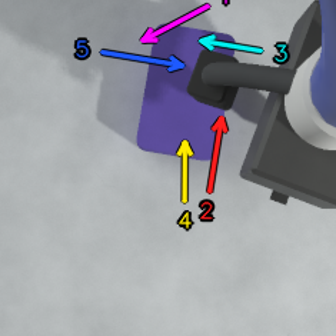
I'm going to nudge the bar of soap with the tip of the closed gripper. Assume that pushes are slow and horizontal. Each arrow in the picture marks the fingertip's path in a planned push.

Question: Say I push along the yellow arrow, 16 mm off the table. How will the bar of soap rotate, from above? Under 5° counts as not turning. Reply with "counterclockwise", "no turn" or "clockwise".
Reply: no turn
